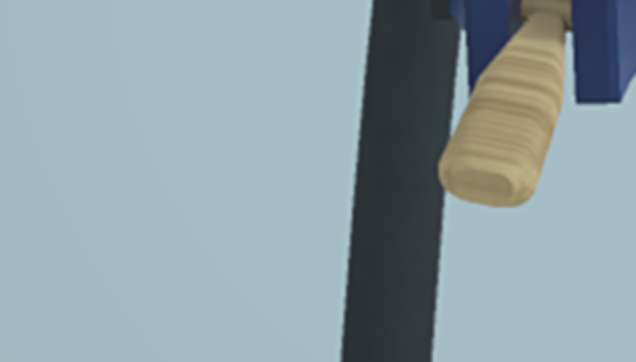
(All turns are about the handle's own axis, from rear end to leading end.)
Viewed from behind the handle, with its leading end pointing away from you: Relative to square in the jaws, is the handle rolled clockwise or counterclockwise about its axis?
counterclockwise
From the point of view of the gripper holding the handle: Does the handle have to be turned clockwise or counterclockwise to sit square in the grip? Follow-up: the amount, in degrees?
clockwise, 13 deg
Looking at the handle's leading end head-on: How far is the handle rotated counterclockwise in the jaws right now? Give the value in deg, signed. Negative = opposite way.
-13
